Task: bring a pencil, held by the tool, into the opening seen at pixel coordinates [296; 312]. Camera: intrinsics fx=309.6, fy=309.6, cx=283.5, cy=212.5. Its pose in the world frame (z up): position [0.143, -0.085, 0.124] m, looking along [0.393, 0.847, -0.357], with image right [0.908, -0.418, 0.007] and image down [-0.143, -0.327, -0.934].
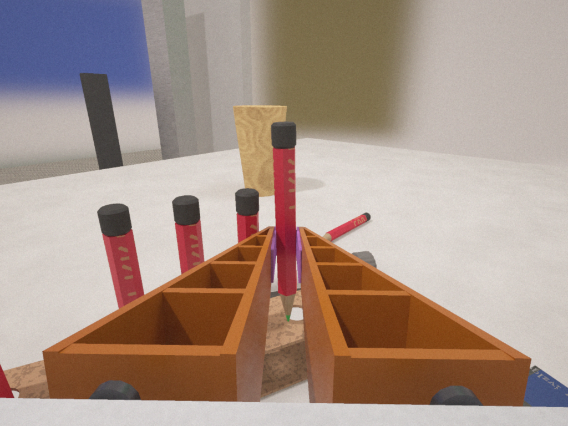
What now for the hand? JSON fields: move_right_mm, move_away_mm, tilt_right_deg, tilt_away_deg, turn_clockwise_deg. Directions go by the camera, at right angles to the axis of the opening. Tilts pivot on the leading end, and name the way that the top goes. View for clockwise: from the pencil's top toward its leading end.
{"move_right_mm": 4.2, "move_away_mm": 9.1, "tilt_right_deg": 2, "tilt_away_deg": 0, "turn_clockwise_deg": 0}

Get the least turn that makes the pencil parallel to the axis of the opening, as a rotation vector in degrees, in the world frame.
[1, 2, 0]

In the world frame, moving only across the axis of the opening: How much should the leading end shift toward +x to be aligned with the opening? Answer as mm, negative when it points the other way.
7.9

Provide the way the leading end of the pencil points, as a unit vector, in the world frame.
[0.03, -0.01, -1.00]

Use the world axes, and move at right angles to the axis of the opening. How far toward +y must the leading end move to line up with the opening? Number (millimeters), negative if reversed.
6.2

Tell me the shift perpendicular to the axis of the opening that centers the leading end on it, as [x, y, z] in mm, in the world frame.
[7.9, 6.2, 0.0]
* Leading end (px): [288, 320]
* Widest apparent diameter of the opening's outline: 23 px
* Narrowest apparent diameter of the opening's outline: 15 px
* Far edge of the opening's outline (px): [296, 304]
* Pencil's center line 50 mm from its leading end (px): [286, 231]
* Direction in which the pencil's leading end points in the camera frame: [0.02, 0.93, 0.36]
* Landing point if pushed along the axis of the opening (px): [288, 323]
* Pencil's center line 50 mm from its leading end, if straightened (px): [289, 231]
